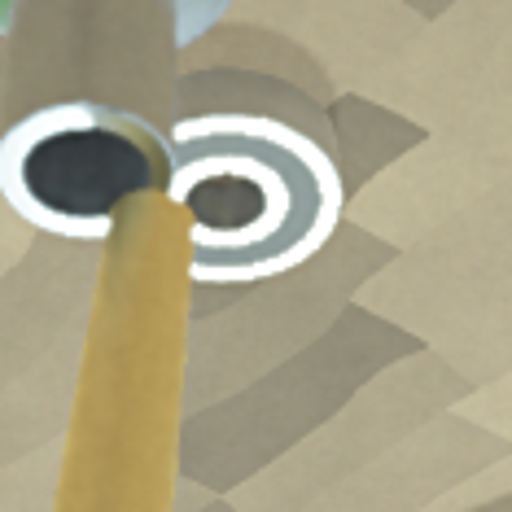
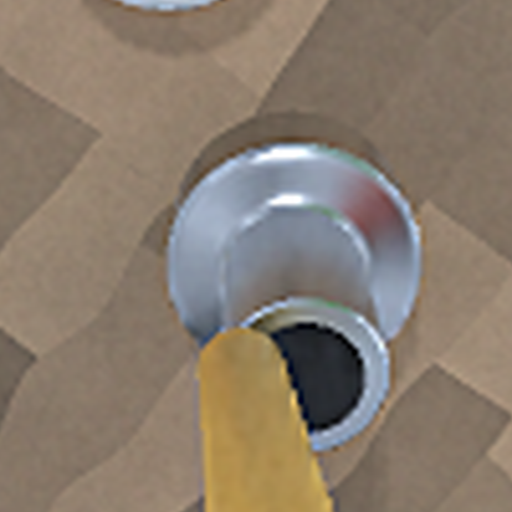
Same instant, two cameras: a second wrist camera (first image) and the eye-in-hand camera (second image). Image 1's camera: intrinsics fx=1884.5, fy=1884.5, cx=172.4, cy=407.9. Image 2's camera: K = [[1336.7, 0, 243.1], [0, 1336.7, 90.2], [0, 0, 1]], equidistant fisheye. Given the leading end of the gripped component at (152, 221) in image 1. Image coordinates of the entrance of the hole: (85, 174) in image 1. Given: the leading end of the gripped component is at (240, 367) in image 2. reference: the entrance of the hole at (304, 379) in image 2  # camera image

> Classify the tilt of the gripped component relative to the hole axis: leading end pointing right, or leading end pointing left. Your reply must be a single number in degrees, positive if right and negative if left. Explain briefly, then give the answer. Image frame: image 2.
Leading end at (240, 367)
30 mm back along its center line: (266, 504)
If it were straight, that would be at (238, 504)
The difference has a component of 28.1 px right
At about 11.44 px/mm, that's 28.1 / 11.44 = 2.5 mm
Its back end leans asin(2.5 / 30) = 5° that way, so its leading end points left
=> -5

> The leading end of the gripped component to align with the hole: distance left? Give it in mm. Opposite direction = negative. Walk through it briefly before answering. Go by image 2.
Leading end at (240, 367), hole at (304, 379)
Gap along the axis ≈ 3.6 mm
Pushed straight in, it lands at (240, 354)
Its miss has a component of 62.9 px left
Scale that way ≈ 9.01 px/mm
Offset = 62.9 / 9.01 = 7.0 mm
=> -7.0

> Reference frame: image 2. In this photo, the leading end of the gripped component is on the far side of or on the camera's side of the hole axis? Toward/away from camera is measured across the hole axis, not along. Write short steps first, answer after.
Image 2: leading end at (240, 367), hole at (304, 379)
Image 1: leading end at (152, 221), hole at (85, 174)
Let g be the gap along the axis, d the offset away from image 2's camera, and s the offset to the right in image 2
s ≈ -7.0 mm
In image 2 it looks -2.0 mm out along the axis: 0.42 g + 0.91 d + 0.05 s = -2.0
In image 1 it looks 4.5 mm out along the axis: 0.7 g - 0.71 d + 0.06 s = 4.5
Solving: g = 3.5 mm, d = -3.4 mm
=> Camera's side
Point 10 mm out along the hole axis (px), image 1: (81, 243)
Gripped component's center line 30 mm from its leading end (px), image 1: (121, 446)
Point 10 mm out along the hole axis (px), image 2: (308, 418)
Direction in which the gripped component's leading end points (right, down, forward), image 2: [-0.08, -0.21, 0.98]
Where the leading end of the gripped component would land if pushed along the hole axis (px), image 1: (152, 197)

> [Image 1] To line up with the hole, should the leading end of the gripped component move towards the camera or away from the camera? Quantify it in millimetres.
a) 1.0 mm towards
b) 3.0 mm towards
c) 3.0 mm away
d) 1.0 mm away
b

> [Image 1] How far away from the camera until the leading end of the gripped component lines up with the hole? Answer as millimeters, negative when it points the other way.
-3.0
